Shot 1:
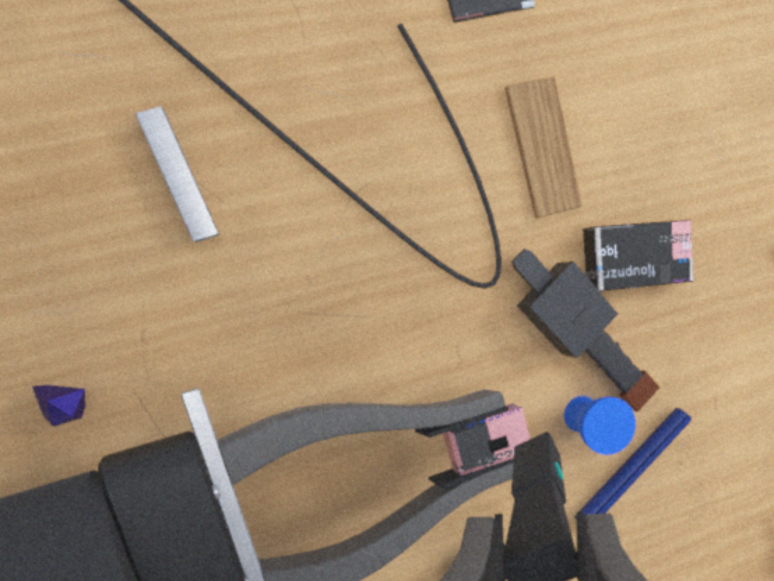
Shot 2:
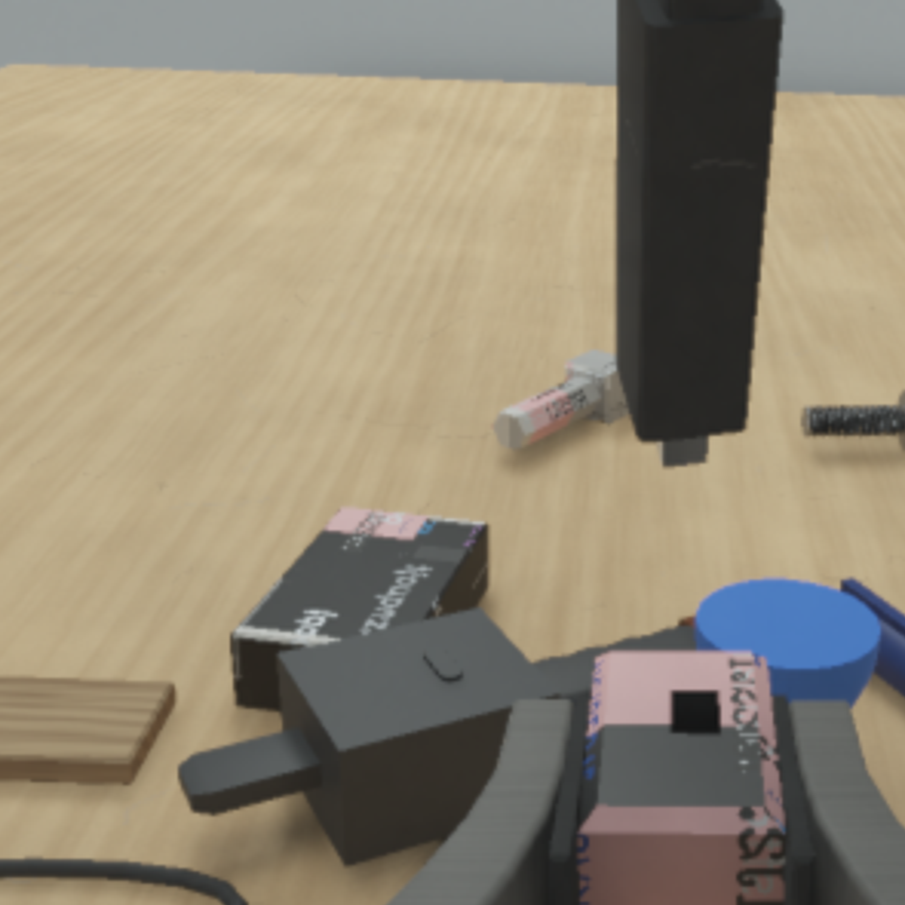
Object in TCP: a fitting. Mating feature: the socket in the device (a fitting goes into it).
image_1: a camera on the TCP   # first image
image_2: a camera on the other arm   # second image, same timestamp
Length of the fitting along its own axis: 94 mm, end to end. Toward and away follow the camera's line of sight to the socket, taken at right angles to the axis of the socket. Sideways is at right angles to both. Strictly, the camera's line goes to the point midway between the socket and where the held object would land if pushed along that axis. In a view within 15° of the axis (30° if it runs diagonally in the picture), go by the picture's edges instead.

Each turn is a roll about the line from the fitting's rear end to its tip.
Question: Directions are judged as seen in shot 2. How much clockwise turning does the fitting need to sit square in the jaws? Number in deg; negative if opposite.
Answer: 23.6
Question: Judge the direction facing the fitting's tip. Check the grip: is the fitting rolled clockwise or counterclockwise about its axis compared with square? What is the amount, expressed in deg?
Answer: Clockwise, 23.6 degrees
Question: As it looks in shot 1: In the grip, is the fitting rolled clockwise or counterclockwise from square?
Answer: Counterclockwise
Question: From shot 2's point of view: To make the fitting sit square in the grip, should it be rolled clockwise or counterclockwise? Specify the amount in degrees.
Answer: Clockwise, 23.6 degrees
